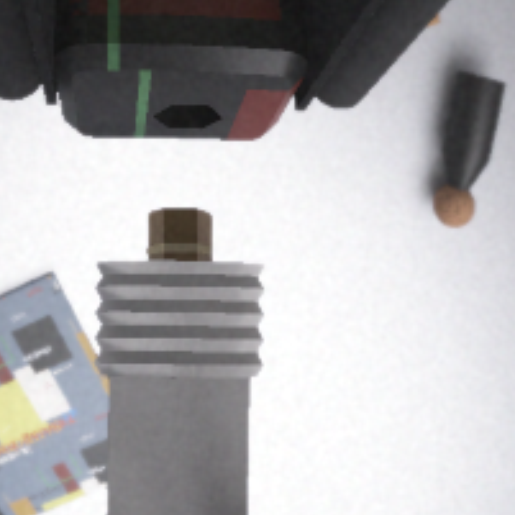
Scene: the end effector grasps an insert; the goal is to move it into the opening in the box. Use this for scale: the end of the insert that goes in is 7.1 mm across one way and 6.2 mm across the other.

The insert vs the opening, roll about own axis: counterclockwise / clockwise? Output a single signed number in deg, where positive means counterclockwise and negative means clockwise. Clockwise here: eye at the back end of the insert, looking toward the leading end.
3

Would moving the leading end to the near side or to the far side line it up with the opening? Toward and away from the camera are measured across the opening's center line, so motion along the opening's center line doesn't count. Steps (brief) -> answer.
Leading end at (179, 211), opening at (187, 117)
Gap along the axis ≈ 9.6 mm
Pushed straight in, it lands at (178, 130)
Its miss has a component of 13.1 px to the far side
Scale that way ≈ 3.4 px/mm
Offset = 13.1 / 3.4 = 3.9 mm
Final answer: near side
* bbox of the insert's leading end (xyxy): [148, 206, 210, 216]
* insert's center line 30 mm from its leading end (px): (176, 486)
